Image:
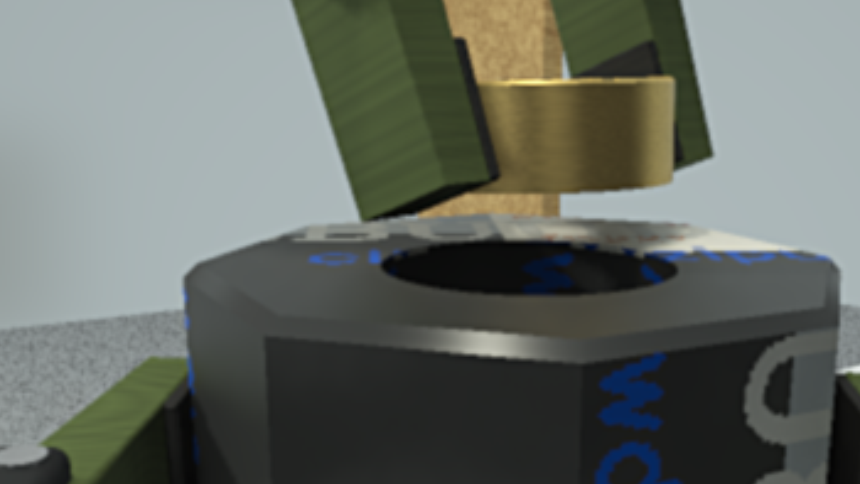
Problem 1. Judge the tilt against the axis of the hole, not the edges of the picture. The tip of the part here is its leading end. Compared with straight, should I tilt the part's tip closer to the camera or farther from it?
Farther from the camera.
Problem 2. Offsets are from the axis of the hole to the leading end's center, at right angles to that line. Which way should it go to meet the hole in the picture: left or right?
Left
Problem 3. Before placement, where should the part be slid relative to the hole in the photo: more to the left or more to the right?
It should be slid more to the left.
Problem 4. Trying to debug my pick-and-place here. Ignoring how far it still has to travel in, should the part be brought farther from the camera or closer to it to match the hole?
Closer
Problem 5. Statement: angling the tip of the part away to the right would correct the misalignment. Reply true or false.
false
